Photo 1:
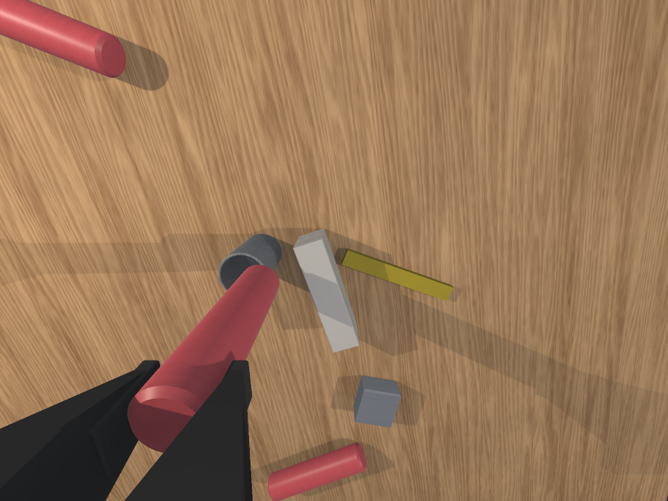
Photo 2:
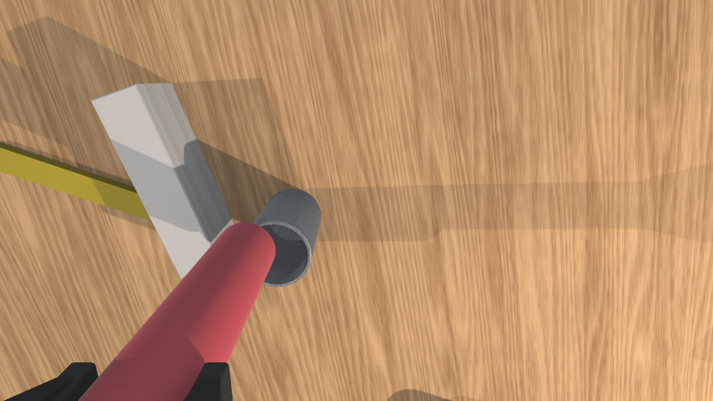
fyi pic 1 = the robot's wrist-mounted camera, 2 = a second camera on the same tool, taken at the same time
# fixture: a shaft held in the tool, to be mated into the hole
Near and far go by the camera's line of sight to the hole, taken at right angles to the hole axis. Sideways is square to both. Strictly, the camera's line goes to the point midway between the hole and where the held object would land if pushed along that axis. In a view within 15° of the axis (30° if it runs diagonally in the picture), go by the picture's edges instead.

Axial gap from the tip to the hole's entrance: 0.02 cm
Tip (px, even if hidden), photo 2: [247, 247]
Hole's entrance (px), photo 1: [242, 276]
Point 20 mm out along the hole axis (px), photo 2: [264, 278]
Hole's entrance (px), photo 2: [275, 255]
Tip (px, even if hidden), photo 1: [260, 281]
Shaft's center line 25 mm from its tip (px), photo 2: [229, 276]
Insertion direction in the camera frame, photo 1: [0.00, -0.29, 0.96]
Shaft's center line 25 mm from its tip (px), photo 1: [248, 300]
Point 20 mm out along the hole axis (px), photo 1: [230, 290]
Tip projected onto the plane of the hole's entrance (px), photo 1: [261, 281]
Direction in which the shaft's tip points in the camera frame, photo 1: [0.00, -0.29, 0.96]
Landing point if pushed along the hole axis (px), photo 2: [248, 247]
